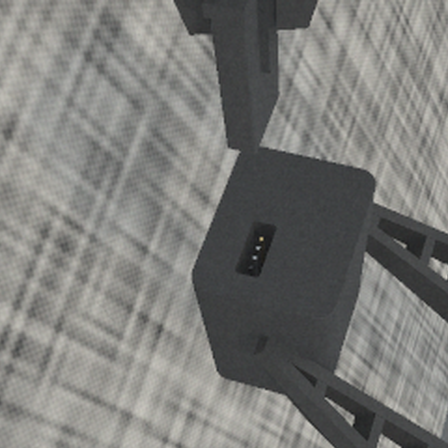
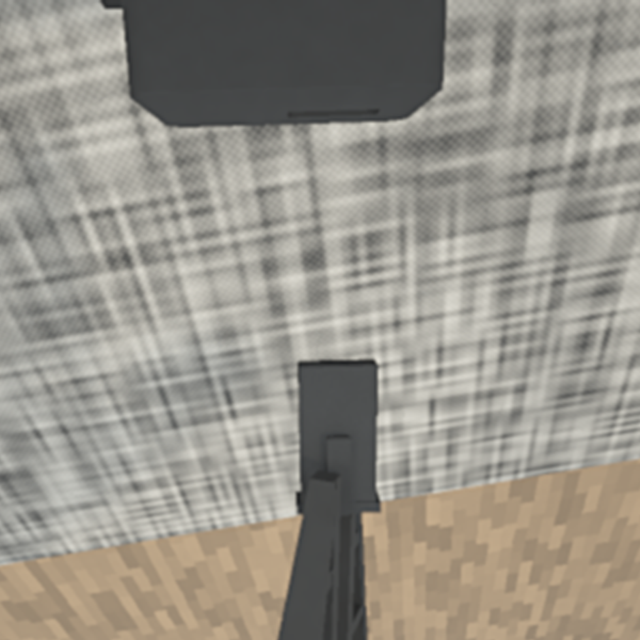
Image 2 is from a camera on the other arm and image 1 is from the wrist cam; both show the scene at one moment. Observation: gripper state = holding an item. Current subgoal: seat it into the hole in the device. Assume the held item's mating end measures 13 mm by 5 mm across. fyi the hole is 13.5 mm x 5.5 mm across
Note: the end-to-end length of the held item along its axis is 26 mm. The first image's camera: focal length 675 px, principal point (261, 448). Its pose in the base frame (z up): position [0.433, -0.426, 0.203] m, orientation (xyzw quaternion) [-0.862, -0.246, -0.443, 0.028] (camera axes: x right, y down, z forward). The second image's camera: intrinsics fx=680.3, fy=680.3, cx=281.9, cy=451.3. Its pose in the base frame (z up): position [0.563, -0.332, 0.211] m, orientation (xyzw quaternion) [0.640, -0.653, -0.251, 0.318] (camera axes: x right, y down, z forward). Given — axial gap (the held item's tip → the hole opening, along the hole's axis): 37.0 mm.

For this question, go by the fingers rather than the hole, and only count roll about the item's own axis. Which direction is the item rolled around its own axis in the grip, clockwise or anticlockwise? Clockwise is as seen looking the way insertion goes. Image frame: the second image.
clockwise
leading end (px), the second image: (337, 362)
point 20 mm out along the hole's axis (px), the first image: (249, 186)
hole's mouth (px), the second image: (332, 113)
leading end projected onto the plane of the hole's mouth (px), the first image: (264, 253)
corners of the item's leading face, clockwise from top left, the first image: (251, 88), (280, 94), (256, 155), (226, 149)

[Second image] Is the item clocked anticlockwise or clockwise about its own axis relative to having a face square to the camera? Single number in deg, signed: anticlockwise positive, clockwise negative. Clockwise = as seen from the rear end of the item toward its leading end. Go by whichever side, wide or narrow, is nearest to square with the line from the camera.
-4
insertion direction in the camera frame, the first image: [0.05, 0.31, 0.95]
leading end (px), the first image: (253, 121)
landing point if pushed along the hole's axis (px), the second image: (337, 111)
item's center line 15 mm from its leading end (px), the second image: (337, 449)
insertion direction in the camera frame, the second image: [-0.03, -0.95, -0.32]
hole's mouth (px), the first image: (256, 248)
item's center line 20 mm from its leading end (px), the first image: (244, 7)

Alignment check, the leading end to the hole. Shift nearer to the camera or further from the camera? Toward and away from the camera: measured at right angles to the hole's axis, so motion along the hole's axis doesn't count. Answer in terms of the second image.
further

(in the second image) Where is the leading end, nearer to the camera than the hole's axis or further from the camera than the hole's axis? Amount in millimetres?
nearer, 2.2 mm
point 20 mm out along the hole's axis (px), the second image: (332, 253)

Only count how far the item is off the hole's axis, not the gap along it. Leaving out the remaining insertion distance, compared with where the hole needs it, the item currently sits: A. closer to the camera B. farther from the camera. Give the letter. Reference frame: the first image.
A

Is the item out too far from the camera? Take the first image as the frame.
No
